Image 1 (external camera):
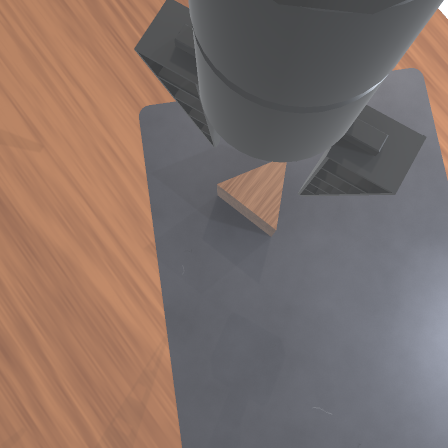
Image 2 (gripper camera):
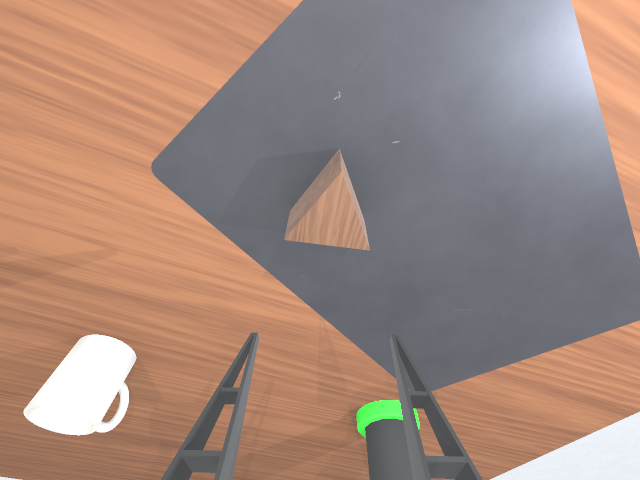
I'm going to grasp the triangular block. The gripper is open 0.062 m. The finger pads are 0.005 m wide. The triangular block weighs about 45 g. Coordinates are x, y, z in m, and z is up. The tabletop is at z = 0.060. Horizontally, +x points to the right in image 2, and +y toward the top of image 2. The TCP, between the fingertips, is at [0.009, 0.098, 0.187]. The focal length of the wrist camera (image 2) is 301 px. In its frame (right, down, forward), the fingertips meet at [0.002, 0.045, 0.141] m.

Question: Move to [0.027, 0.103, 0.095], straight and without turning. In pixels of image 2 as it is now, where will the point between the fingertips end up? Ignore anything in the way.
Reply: [351, 222]

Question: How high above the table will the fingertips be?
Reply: 0.035 m

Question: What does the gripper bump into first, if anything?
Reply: The triangular block
